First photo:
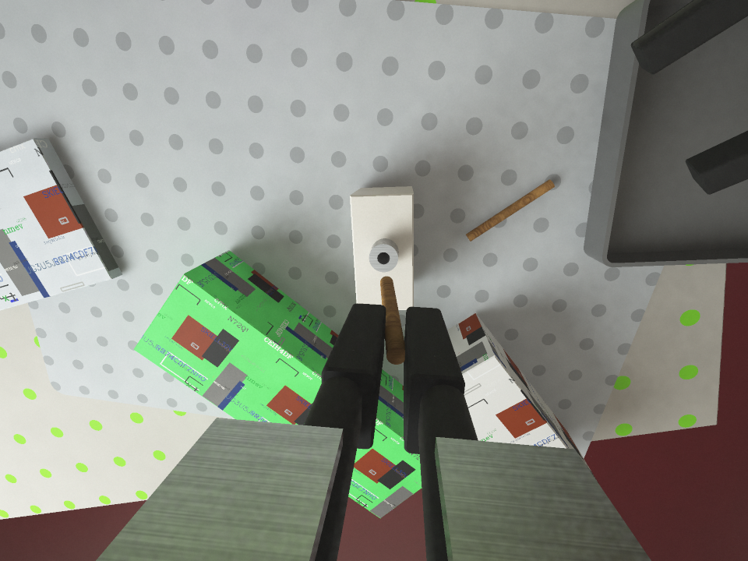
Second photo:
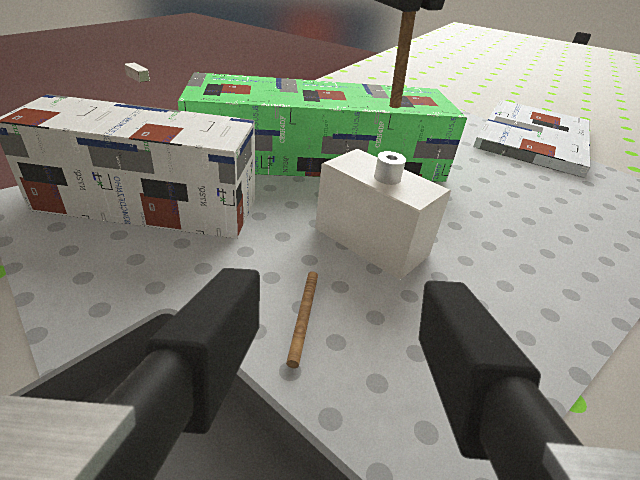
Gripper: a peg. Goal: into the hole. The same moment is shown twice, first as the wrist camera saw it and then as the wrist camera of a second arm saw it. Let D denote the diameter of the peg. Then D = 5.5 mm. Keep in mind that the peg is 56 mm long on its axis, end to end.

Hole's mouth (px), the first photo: [383, 258]
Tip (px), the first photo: [386, 282]
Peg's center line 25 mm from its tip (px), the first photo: [390, 307]
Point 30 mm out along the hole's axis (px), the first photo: [379, 278]
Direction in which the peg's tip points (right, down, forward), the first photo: [-0.01, -0.34, 0.94]
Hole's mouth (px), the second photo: [391, 157]
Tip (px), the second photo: [395, 105]
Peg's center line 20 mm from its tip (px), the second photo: [401, 61]
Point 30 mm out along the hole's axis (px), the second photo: [405, 98]
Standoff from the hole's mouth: 26.3 mm
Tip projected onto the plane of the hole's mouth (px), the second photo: [384, 157]
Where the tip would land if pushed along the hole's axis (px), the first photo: [389, 263]
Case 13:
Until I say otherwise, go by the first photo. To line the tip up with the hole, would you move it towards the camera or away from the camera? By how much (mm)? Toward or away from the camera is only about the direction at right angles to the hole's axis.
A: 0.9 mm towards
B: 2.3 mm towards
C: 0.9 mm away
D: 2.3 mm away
B
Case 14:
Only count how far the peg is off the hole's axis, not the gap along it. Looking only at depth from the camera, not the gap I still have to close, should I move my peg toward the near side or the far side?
Toward the near side.
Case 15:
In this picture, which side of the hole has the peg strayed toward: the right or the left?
It has strayed toward the right.
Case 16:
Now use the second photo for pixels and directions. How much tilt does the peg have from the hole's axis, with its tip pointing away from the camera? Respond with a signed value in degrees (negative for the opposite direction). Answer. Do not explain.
5
